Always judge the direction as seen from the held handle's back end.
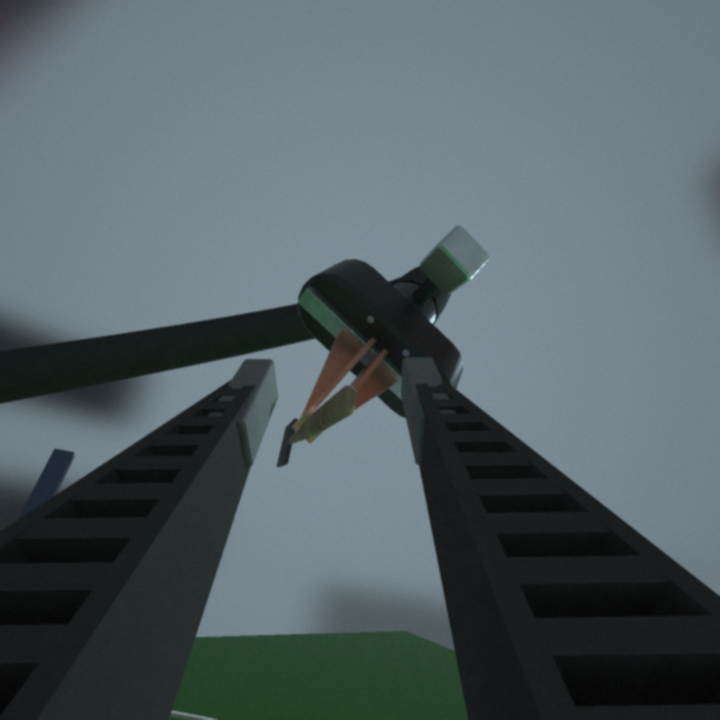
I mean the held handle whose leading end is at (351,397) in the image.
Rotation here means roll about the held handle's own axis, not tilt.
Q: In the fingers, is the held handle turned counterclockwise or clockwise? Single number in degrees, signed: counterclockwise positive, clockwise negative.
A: -30
